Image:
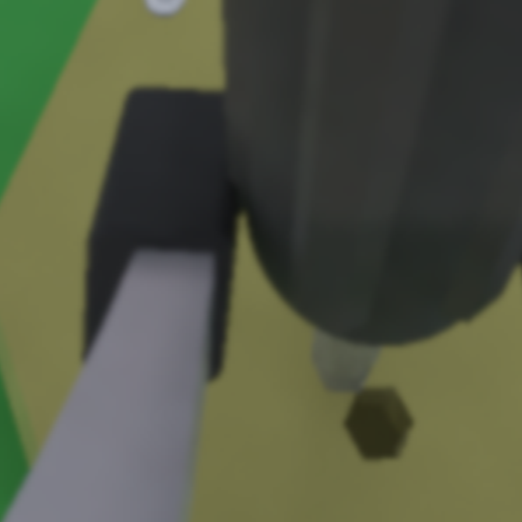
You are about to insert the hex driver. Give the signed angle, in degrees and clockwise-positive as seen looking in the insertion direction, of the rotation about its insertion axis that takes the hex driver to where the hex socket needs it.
-6°
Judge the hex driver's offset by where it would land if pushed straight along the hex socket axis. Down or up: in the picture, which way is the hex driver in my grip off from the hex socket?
up
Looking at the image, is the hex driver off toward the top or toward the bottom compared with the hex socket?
It's off toward the top of the image.
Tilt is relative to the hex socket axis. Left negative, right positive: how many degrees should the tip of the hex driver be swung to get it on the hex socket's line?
-5°
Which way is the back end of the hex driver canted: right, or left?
It's canted left.
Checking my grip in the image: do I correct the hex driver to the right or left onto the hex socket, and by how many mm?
Right, 4 mm
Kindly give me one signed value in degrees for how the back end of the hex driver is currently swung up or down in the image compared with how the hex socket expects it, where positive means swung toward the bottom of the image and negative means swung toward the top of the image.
+2°
